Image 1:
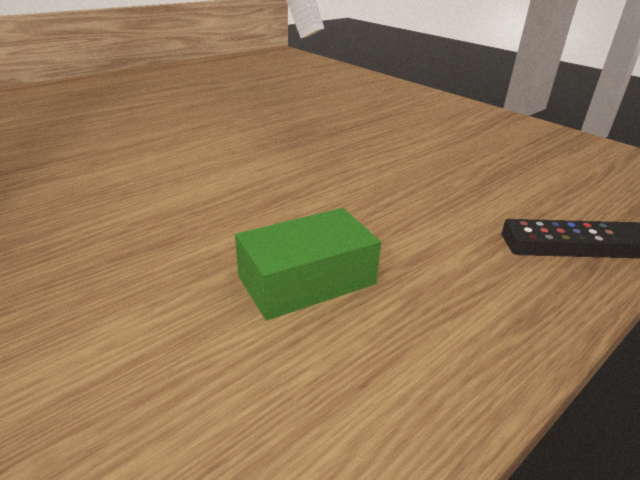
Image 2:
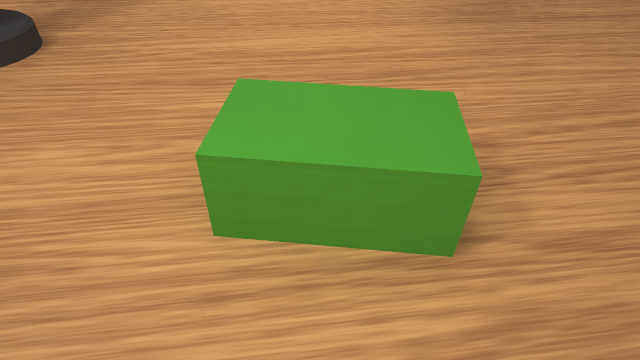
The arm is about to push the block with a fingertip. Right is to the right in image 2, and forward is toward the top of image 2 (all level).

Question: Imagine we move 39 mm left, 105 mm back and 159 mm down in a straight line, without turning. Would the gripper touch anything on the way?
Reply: Yes.
